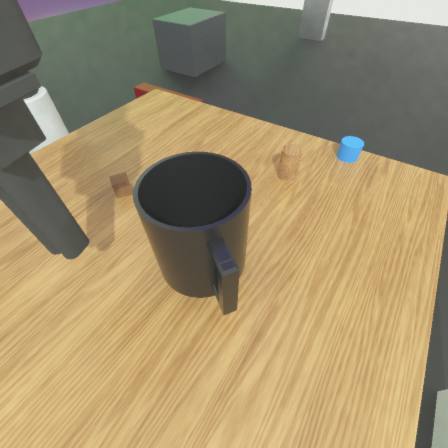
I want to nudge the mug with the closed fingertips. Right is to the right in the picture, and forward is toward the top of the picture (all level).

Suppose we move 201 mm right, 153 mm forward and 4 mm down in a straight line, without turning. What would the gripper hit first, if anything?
The mug
